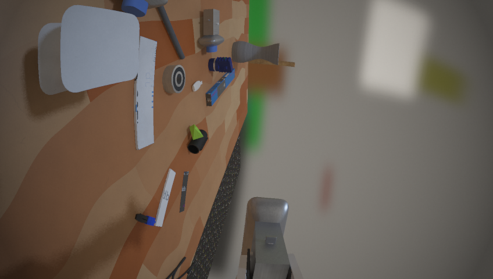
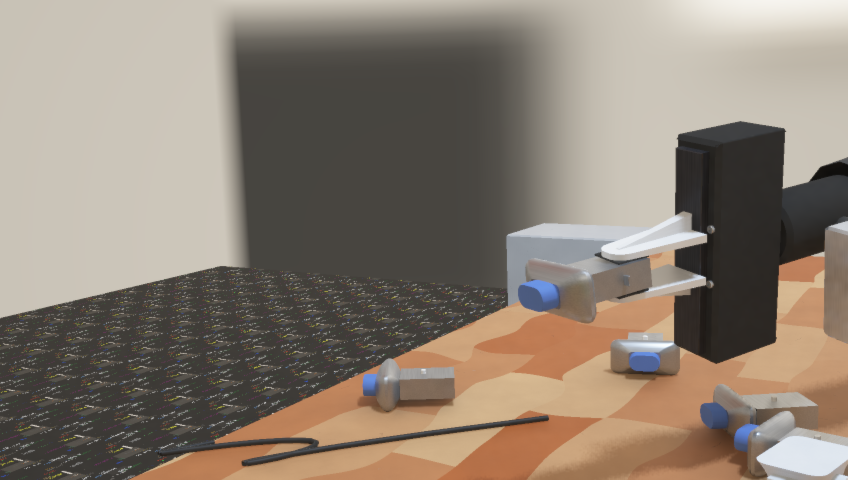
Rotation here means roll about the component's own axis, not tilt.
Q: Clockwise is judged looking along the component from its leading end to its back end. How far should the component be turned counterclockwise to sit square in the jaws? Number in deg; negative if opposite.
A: -7.3
